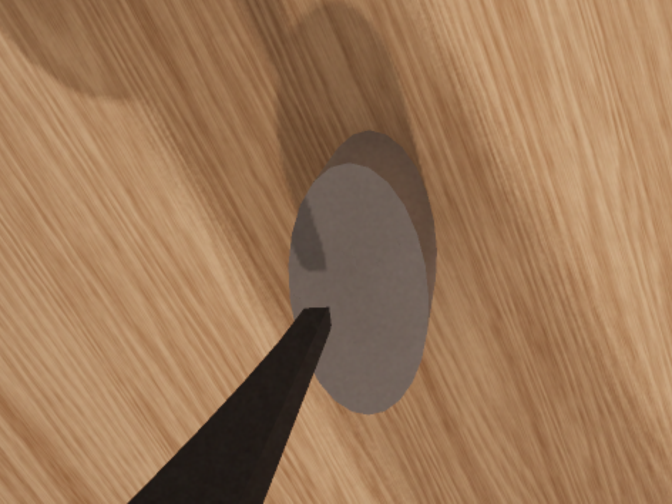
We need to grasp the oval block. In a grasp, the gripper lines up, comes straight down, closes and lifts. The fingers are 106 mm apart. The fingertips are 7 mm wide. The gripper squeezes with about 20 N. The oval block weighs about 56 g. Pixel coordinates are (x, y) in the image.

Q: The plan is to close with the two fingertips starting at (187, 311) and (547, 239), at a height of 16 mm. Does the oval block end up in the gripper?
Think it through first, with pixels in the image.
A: Way in: clear.
The fingers overlap it by 11 mm from their tips.
Width at the pads: 38 mm
Once gripped, the pads press on it about 10° from head-on.
Weight: about 56 g
Center of mass: (368, 272), 1 mm horizontally from the middle of where it's gripped
The pads can hold that.
Answer: Yes
